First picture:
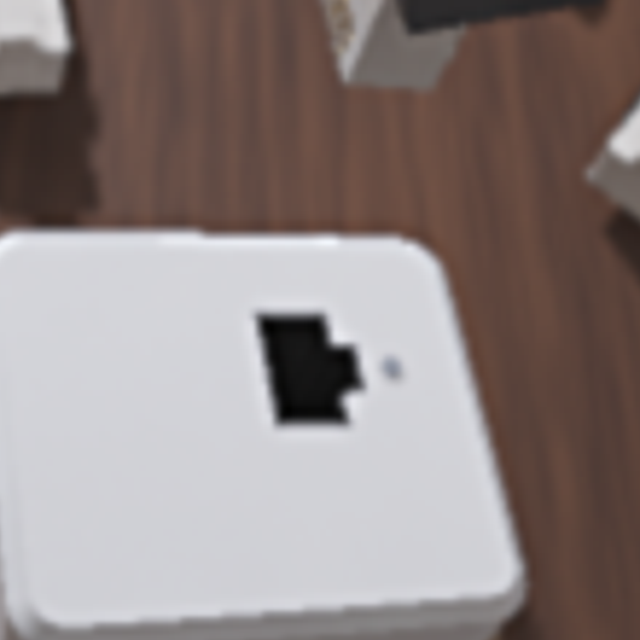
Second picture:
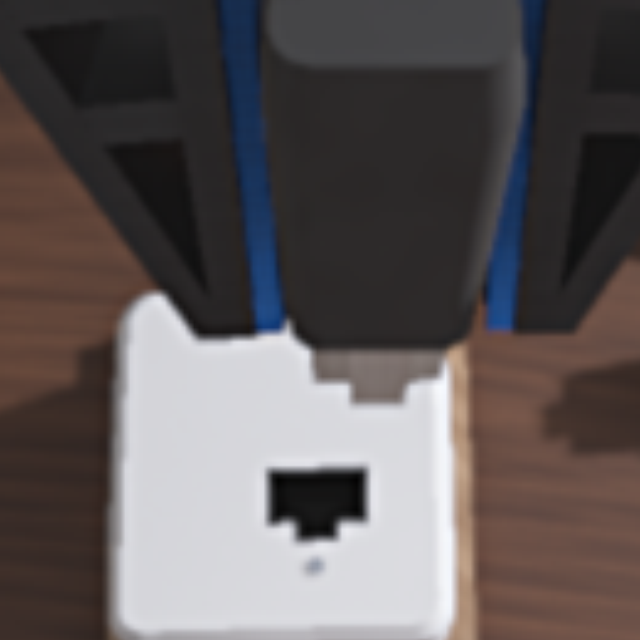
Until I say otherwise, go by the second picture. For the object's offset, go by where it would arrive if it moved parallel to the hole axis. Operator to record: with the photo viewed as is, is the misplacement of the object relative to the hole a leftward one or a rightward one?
Rightward
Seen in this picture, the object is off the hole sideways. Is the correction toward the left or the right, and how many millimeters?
Toward the left, 7.5 mm
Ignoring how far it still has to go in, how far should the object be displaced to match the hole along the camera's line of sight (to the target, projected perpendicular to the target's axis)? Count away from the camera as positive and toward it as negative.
-2.6 mm
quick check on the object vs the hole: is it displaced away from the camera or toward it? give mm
away from the camera, 2.6 mm
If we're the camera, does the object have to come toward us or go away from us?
toward us
